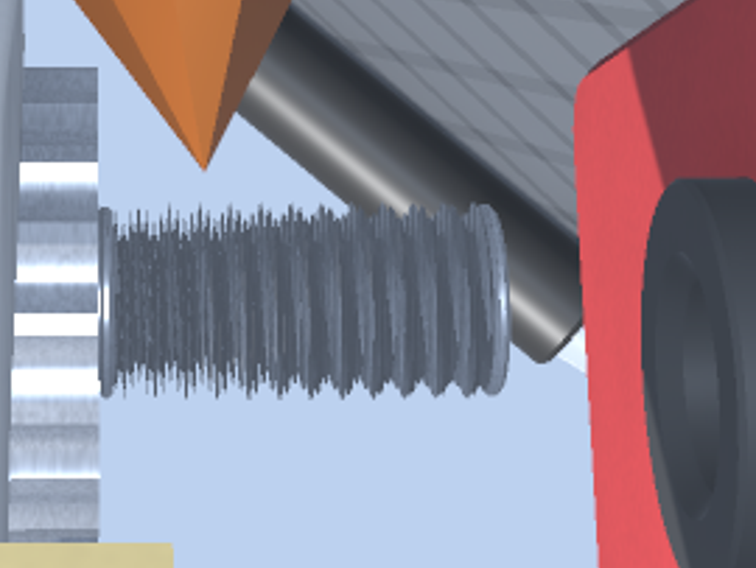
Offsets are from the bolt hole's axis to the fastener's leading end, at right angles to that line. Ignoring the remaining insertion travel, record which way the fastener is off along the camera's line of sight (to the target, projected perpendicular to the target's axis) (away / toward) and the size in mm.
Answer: Toward, 1.9 mm
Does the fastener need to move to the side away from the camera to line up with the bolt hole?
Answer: Yes
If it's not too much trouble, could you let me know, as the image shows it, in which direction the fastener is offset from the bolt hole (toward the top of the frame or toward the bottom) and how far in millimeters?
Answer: Toward the top of the frame, 5.1 mm
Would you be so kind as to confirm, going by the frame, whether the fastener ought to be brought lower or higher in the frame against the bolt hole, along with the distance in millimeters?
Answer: Lower, 5.1 mm
